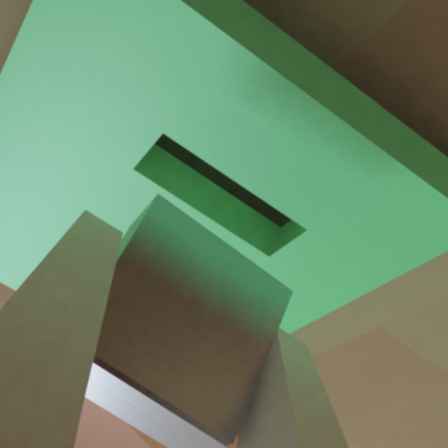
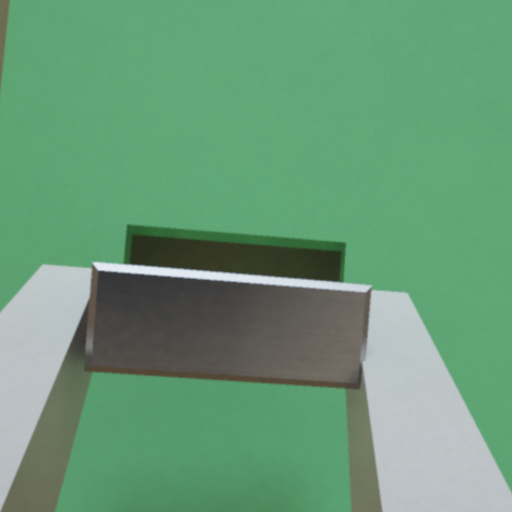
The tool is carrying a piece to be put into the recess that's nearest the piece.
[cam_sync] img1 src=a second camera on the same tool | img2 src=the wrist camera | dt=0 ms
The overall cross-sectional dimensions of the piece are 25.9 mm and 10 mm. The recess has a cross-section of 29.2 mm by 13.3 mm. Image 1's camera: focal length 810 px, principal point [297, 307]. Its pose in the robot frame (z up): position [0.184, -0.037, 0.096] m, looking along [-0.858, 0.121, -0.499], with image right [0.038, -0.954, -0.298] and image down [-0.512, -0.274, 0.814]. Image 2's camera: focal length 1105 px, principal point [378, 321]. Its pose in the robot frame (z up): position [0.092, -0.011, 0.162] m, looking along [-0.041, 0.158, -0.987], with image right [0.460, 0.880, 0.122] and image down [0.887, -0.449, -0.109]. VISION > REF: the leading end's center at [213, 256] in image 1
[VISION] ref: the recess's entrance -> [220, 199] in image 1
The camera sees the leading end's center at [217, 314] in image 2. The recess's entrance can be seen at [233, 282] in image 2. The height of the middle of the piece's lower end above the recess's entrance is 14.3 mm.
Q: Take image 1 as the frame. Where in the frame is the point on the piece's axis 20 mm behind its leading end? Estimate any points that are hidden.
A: [165, 351]
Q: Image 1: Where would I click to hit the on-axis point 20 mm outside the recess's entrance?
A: [176, 292]
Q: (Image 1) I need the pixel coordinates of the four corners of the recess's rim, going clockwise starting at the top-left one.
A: [163, 133], [307, 230], [269, 256], [132, 169]
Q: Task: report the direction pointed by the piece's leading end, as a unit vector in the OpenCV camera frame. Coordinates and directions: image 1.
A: [0.27, -0.72, 0.64]
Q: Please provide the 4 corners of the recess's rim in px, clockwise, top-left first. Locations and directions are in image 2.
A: [126, 224], [346, 242], [339, 339], [118, 323]
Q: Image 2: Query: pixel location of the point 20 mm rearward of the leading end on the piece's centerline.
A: [225, 322]
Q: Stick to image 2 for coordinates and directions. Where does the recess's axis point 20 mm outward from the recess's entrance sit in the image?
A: [232, 257]
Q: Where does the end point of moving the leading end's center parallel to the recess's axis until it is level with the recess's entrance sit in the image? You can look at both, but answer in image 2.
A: [220, 326]
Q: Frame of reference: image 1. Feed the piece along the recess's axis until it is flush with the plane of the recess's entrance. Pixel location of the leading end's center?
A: [242, 189]
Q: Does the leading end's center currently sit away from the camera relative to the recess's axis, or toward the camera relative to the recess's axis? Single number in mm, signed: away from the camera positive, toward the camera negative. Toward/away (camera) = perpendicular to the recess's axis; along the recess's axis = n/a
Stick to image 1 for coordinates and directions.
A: -6
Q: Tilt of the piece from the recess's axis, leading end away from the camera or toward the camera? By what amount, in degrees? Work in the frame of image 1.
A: away, 10°
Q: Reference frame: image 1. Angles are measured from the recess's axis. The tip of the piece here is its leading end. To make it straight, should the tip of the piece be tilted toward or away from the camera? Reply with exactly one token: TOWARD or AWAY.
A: TOWARD
